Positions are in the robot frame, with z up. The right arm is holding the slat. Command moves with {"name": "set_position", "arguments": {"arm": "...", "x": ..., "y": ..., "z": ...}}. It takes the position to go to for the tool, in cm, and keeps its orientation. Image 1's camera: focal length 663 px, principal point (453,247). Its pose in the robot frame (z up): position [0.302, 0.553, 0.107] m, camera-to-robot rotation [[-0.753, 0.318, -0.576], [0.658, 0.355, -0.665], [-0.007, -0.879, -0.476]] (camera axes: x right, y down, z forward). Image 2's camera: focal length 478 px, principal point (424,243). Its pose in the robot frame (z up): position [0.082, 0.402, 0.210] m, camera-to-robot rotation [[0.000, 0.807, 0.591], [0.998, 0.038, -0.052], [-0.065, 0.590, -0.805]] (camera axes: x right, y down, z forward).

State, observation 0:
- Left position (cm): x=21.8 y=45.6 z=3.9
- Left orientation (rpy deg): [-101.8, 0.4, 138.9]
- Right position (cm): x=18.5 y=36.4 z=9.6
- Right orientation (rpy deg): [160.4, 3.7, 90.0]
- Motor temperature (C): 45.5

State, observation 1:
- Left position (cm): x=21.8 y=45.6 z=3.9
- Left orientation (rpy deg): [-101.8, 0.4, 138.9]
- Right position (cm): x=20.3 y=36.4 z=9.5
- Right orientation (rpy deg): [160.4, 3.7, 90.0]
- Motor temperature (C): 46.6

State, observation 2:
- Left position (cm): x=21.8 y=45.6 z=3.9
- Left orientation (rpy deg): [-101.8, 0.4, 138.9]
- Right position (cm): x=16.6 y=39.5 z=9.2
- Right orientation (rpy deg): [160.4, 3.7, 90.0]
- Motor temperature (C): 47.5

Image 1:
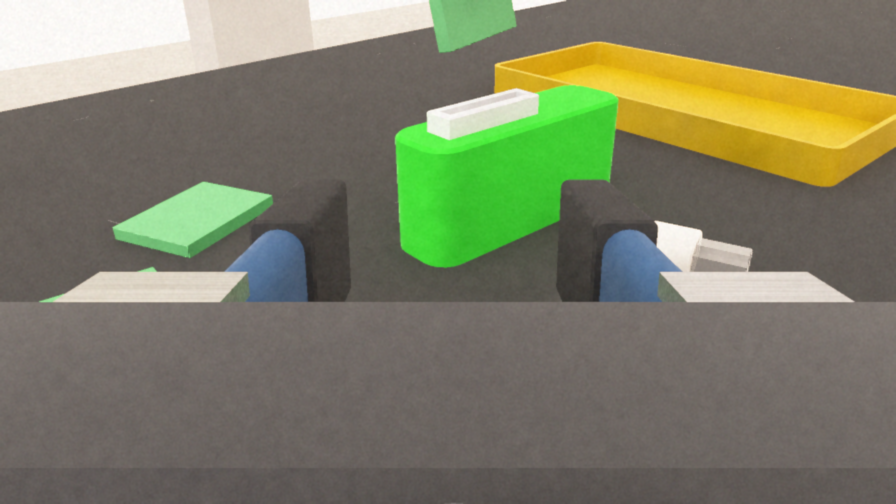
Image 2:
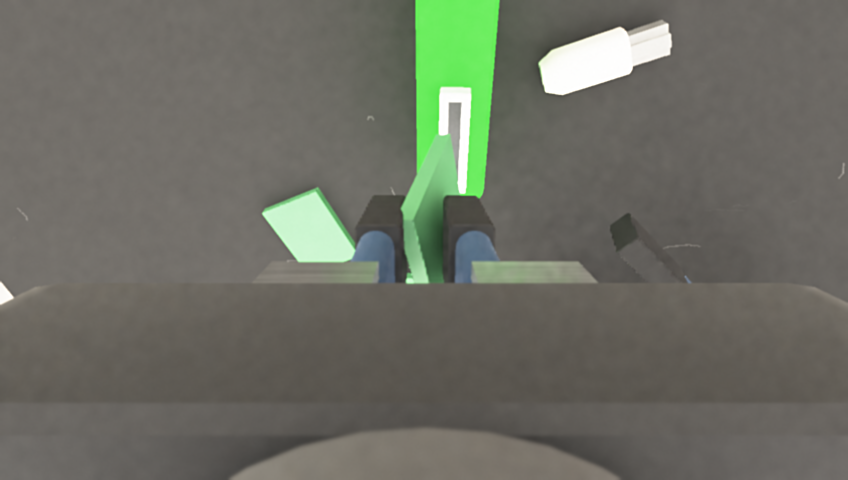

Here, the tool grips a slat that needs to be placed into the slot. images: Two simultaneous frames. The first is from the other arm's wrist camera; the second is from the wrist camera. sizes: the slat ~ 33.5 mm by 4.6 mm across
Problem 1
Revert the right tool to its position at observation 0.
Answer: {"name": "set_position", "arguments": {"arm": "right", "x": 18.5, "y": 36.4, "z": 9.6}}

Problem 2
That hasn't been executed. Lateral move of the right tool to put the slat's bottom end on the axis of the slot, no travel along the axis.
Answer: {"name": "set_position", "arguments": {"arm": "right", "x": 16.4, "y": 39.5, "z": 9.2}}

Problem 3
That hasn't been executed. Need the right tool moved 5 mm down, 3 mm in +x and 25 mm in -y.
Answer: {"name": "set_position", "arguments": {"arm": "right", "x": 16.9, "y": 37.0, "z": 8.7}}
